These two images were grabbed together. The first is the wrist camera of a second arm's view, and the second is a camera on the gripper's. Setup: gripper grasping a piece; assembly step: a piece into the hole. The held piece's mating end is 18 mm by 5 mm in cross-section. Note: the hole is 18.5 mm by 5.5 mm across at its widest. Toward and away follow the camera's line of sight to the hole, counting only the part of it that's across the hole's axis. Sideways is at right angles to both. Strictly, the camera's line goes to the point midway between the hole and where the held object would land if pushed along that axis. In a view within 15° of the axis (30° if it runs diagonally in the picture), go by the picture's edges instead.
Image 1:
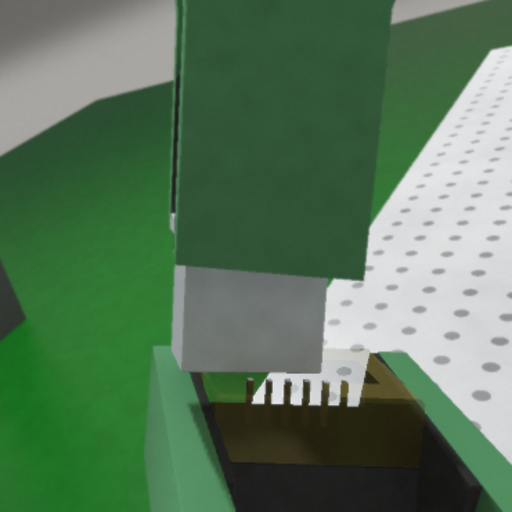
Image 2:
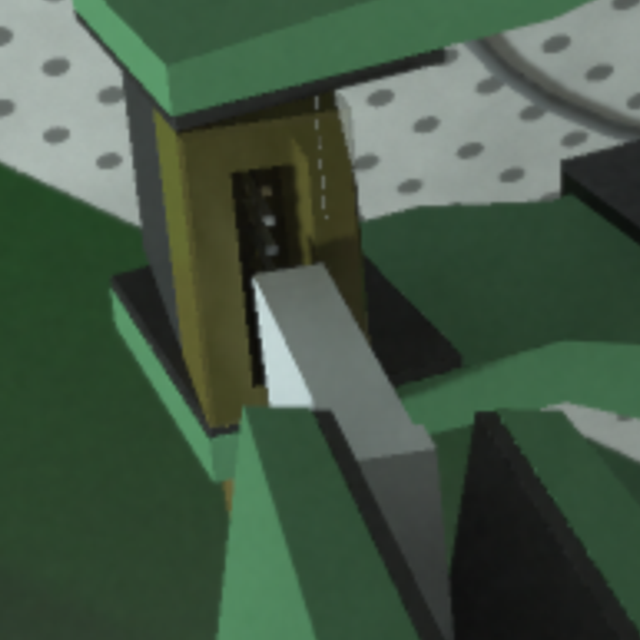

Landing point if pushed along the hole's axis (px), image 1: (243, 370)
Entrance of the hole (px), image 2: (279, 277)
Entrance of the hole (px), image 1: (298, 369)
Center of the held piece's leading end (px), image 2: (299, 370)
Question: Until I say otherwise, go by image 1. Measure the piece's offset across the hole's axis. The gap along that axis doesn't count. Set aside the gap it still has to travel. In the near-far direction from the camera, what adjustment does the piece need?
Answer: Move it farther from the camera.
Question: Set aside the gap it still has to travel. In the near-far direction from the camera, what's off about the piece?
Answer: It's too near the camera.
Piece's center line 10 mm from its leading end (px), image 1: (247, 291)
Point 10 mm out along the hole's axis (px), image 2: (325, 368)
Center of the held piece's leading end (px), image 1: (243, 363)
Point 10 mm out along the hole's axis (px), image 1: (302, 298)
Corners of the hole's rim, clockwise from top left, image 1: (222, 356), (357, 360), (380, 383), (235, 380)
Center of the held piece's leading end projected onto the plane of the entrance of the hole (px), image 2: (294, 361)
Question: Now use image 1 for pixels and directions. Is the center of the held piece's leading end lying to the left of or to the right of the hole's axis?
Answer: Left
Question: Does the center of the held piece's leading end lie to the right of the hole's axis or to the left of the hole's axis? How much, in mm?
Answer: Left, 6.6 mm
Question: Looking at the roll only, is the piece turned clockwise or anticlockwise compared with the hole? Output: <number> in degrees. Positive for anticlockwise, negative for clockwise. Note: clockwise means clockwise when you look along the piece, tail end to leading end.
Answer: 1
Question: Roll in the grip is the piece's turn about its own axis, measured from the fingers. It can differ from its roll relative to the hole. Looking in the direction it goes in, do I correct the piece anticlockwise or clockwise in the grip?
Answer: clockwise
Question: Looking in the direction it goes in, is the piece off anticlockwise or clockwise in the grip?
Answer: anticlockwise
